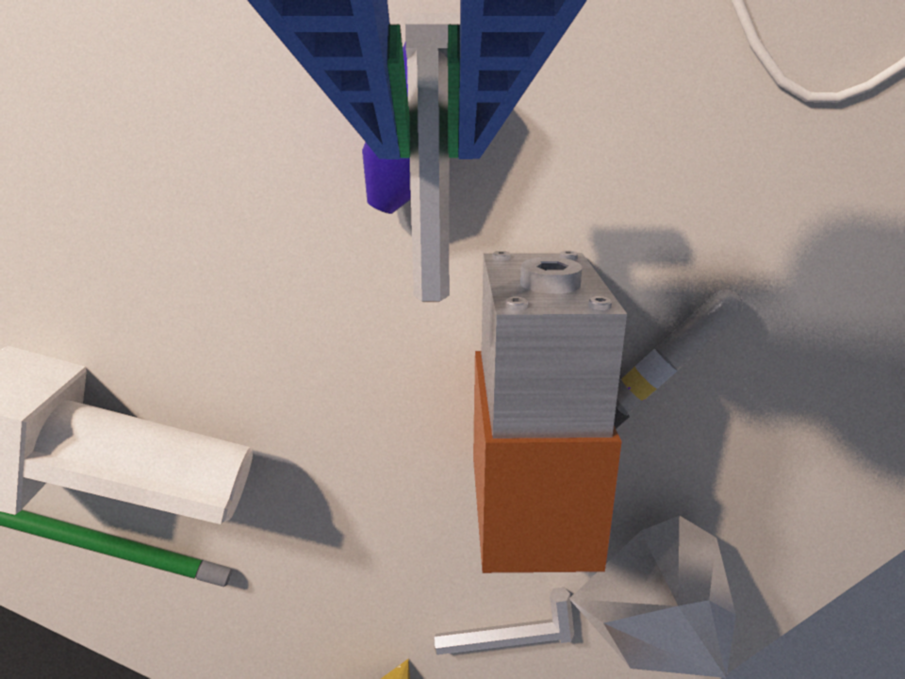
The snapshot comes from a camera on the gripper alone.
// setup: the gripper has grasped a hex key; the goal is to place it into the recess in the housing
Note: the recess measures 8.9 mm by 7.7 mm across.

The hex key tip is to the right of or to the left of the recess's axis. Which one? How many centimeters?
Left, 3.1 cm
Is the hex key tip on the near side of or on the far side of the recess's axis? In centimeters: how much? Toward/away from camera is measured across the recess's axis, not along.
Near side, 2.9 cm
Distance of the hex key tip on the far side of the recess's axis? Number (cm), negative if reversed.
-2.9
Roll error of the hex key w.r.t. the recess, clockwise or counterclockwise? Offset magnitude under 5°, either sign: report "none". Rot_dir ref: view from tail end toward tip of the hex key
none
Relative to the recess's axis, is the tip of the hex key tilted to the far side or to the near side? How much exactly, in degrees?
0°
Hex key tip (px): (431, 297)
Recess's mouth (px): (551, 265)
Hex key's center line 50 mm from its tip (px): (428, 71)
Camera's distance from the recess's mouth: 17.8 cm
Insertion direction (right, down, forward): [0.00, 0.91, 0.40]
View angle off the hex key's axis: 70°
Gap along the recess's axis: 0.0 cm
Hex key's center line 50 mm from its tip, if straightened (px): (428, 71)
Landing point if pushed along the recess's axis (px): (431, 298)
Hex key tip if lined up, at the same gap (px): (551, 265)
